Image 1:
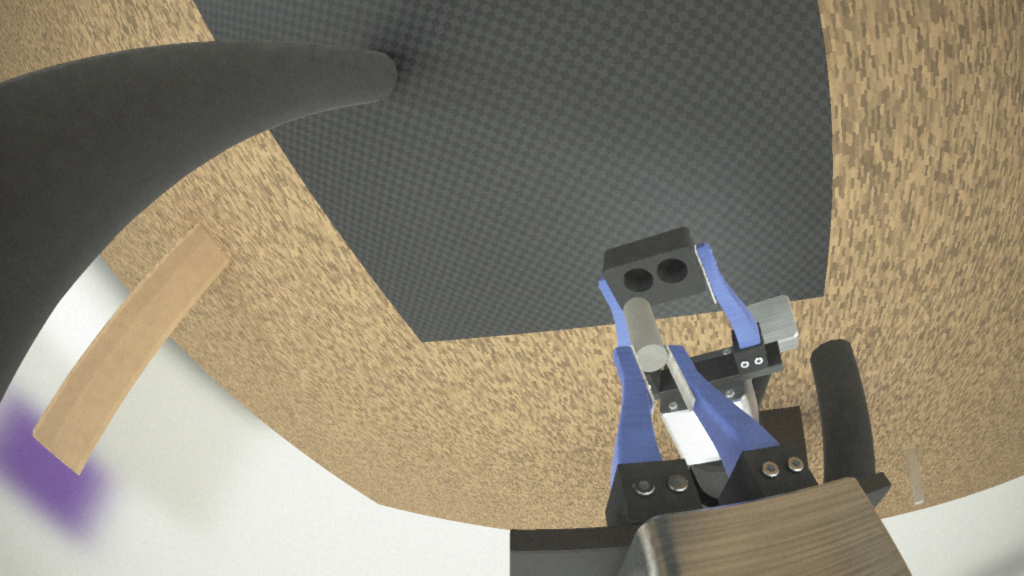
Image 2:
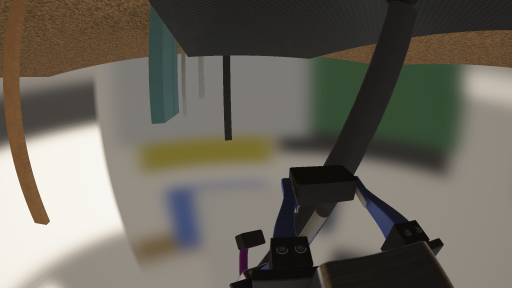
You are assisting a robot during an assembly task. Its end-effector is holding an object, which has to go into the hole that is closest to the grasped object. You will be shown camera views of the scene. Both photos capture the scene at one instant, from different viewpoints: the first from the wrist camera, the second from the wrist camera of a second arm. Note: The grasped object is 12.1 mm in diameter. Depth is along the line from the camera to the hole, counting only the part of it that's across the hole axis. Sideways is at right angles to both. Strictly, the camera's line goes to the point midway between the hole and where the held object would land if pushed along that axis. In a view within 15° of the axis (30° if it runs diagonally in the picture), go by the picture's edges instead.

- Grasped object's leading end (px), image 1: (636, 309)
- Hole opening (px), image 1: (638, 280)
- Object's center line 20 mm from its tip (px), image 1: (644, 333)
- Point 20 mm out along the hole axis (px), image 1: (636, 310)
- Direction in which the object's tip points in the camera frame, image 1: [0.12, -0.43, 0.90]
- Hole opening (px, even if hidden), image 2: (327, 190)
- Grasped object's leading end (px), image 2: (322, 212)
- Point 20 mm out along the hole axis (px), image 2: (324, 211)
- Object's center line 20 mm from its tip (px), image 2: (311, 227)
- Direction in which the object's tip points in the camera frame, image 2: [0.27, -0.86, -0.44]
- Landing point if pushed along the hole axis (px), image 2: (325, 189)
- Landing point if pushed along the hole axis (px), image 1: (638, 277)

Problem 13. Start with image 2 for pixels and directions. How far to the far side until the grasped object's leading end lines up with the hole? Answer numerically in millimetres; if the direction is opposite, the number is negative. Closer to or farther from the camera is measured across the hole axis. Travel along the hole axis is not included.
-1

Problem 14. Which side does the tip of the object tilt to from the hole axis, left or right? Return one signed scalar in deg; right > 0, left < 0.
+19

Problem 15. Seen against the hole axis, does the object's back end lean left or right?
Left

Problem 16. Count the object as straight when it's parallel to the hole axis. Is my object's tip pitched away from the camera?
No.

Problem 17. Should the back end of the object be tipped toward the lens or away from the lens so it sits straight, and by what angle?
Toward the lens, 4°
